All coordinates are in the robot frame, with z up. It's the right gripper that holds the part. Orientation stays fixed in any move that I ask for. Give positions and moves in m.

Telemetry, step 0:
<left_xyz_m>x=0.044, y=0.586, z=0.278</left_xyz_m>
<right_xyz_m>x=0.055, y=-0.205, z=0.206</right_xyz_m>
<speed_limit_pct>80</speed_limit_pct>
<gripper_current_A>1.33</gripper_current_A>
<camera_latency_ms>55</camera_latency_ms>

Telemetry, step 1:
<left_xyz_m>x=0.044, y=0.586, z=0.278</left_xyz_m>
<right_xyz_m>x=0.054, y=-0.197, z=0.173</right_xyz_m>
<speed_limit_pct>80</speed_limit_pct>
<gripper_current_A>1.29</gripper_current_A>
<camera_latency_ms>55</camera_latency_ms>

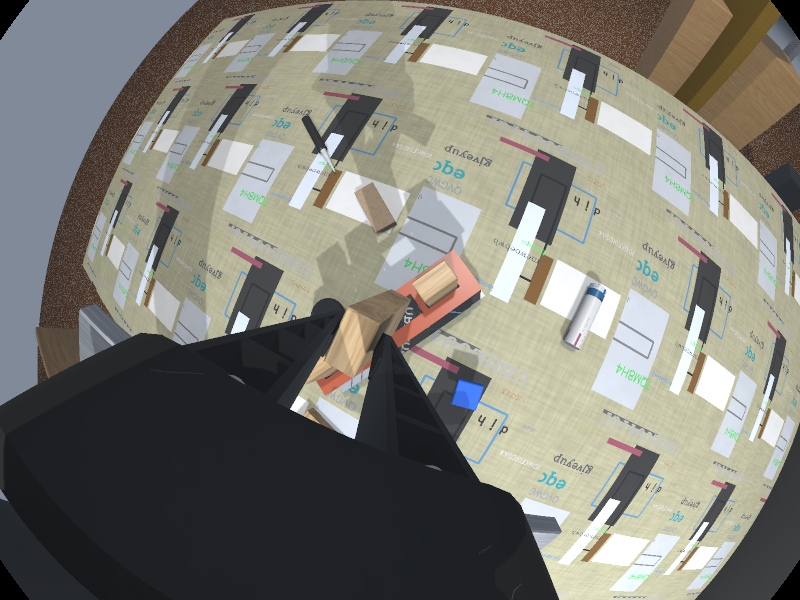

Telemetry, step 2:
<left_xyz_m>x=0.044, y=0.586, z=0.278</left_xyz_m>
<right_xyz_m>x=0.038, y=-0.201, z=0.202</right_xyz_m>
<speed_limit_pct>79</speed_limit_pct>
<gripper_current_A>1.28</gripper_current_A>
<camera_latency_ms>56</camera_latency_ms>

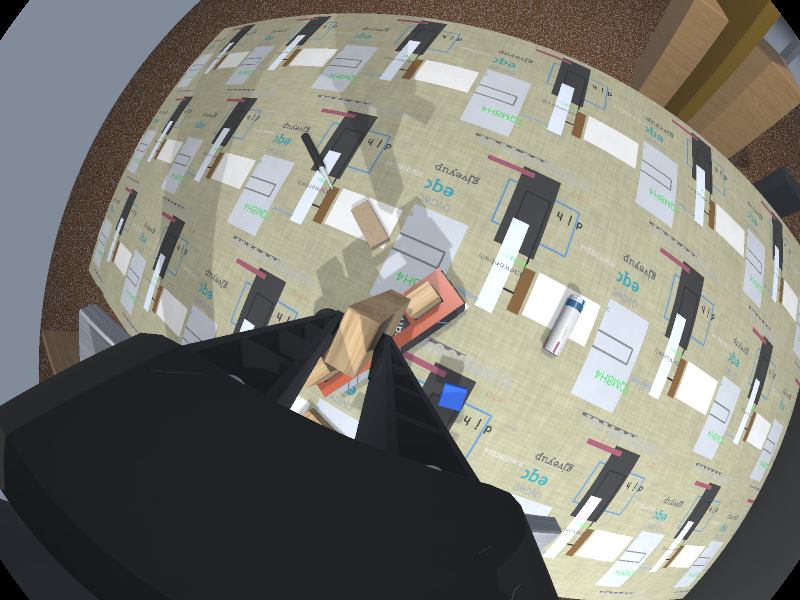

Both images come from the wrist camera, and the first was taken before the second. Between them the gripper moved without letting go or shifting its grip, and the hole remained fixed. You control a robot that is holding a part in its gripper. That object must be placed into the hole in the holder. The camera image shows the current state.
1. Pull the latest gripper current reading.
1.28 A

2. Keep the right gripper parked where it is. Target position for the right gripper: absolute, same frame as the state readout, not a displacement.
x=0.038, y=-0.201, z=0.202
